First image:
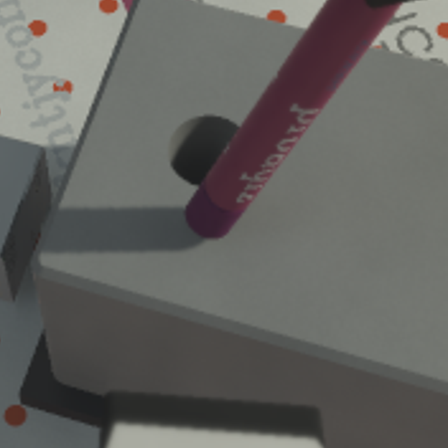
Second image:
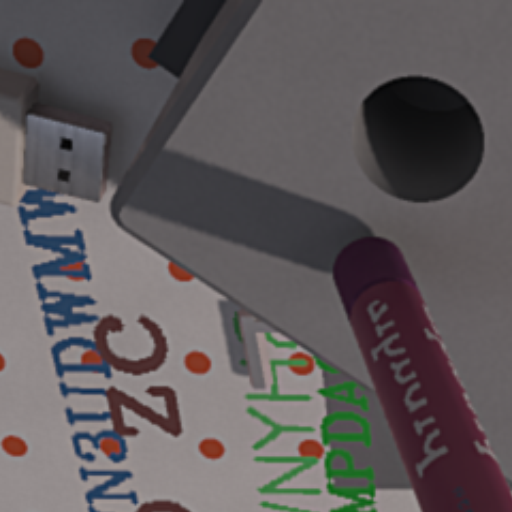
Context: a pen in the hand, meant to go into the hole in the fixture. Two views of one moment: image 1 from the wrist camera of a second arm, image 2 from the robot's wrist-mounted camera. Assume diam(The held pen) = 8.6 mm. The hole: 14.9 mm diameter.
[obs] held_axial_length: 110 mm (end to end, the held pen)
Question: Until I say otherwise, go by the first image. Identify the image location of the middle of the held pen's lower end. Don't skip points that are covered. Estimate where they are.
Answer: (206, 220)

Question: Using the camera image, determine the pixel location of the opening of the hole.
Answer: (209, 151)

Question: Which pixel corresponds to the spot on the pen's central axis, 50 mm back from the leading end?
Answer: (327, 52)

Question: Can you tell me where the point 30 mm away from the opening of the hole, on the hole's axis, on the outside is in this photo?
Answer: (215, 58)

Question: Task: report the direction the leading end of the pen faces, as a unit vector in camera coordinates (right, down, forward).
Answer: [-0.31, 0.46, 0.83]

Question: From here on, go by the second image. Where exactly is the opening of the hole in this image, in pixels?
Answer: (418, 140)

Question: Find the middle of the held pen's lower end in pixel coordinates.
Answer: (367, 265)

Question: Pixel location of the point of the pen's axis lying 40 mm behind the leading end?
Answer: (454, 474)

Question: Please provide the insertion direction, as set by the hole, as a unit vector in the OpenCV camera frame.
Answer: [0.04, -0.62, 0.78]

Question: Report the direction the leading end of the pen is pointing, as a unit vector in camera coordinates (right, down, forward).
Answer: [-0.28, -0.64, 0.72]

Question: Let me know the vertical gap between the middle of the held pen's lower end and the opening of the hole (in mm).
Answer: 3 mm

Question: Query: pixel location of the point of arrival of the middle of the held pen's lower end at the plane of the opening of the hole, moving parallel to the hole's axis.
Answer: (370, 253)

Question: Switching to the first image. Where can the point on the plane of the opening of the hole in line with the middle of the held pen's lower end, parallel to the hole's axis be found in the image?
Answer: (206, 227)

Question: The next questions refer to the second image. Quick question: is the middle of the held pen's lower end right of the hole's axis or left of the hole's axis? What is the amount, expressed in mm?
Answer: Left, 3 mm

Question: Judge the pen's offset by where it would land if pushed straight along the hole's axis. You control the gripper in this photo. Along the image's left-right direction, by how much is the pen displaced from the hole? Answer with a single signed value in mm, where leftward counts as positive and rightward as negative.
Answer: +3 mm

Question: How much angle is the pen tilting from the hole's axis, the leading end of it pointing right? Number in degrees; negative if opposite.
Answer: -19

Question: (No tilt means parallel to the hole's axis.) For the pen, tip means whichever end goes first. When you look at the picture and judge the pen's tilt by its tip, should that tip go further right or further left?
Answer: The tip should go further right.

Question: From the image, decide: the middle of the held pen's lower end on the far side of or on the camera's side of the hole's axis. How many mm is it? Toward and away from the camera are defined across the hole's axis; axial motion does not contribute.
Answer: Far side, 15 mm
